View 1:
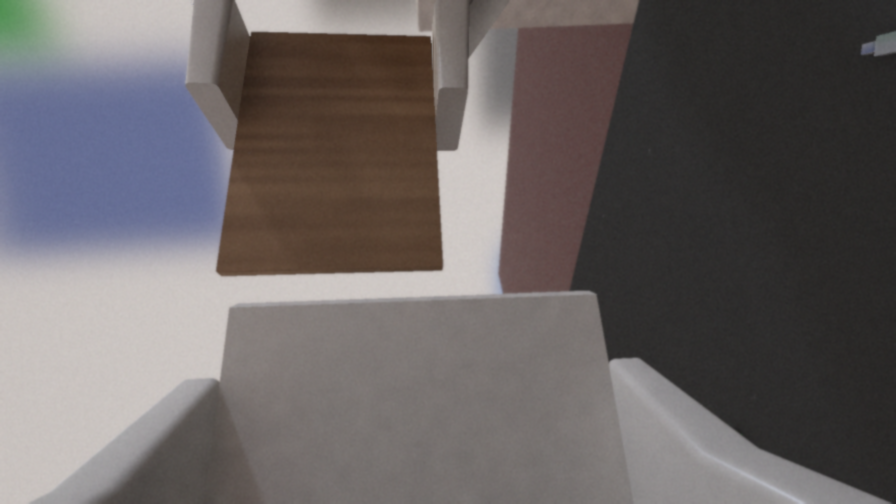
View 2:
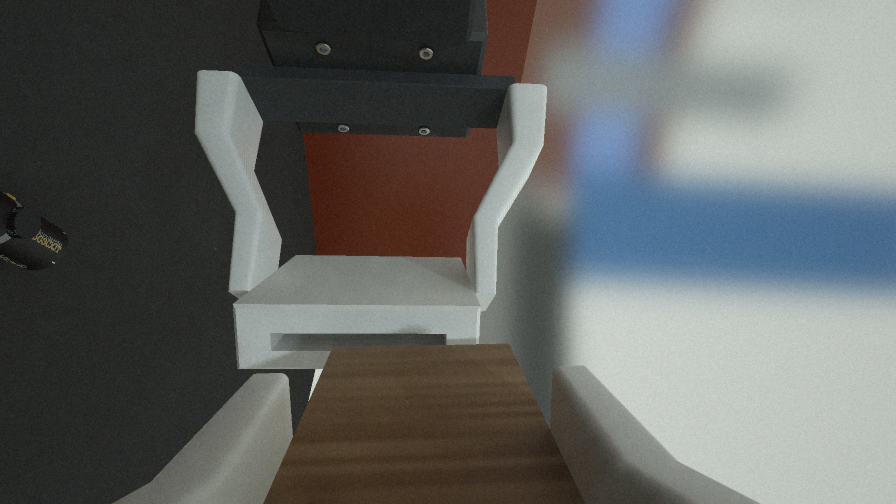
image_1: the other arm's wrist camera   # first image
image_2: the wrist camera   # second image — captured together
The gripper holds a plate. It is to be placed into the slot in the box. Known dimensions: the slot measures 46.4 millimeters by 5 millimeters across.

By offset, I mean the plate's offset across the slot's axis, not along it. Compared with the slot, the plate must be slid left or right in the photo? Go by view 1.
Right
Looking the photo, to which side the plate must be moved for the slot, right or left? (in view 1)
Right
